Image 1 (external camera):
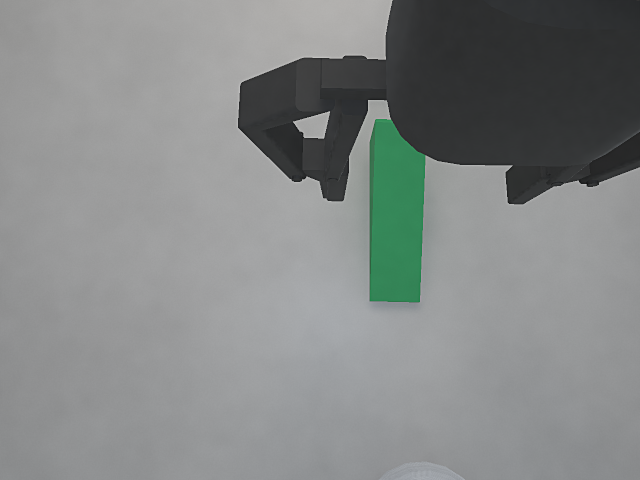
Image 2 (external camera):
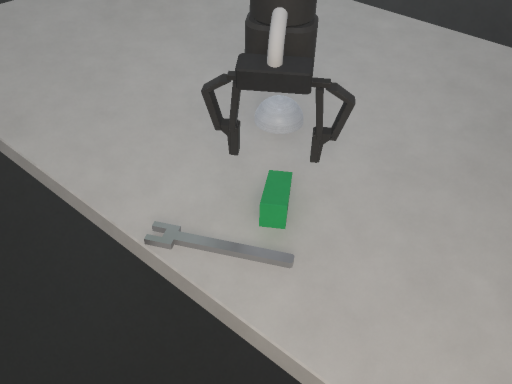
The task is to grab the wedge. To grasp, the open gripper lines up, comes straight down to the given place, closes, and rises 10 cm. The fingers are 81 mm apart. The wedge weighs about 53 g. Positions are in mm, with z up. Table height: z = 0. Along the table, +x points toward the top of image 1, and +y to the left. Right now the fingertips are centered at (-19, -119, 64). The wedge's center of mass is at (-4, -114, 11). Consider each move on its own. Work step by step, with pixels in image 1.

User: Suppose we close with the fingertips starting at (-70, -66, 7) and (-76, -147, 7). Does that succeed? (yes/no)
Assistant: Open fingertips: (319, 299) and (455, 308)
Their height above the table: 7 mm
Way in: clear.
Between the pads: nothing. They close 3 mm short of it.
Answer: no

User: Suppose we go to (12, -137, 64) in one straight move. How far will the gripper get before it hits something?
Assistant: Path of the gripper's tip: (425, 186) to (457, 129)
Height above the table: 64 mm to 64 mm
Nothing is in the way.
Answer: All the way

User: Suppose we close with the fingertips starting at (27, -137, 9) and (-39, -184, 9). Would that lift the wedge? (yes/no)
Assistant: Open fingertips: (429, 146) and (511, 247)
Their height above the table: 9 mm
Way in: a finger hits the wedge at (426, 120).
Answer: no

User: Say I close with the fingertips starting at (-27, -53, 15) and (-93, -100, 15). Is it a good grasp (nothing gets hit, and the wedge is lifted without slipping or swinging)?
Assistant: Open fingertips: (297, 226) and (378, 339)
Their height above the table: 15 mm
Way in: clear.
Between the pads: nothing. They close 28 mm to the side of it.
Answer: No.

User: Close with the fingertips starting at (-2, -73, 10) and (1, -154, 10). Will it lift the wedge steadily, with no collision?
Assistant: Open fingertips: (329, 190) and (459, 184)
Their height above the table: 10 mm
Way in: clear.
The fingers overlap it by 17 mm from their tips.
Width at the pads: 30 mm
Once gripped, the pads press on it head-on.
Weight: about 53 g
Center of mass: (395, 192), 4 mm horizontally from the middle of where it's gripped
The pads can hold that.
Answer: Yes.

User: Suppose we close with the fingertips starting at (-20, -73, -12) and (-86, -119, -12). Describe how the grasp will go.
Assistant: Open fingertips: (328, 226) and (403, 328)
Their height above the table: -12 mm
Way in: a finger hits the table at (331, 205).
Answer: A finger hits the table on the way in.
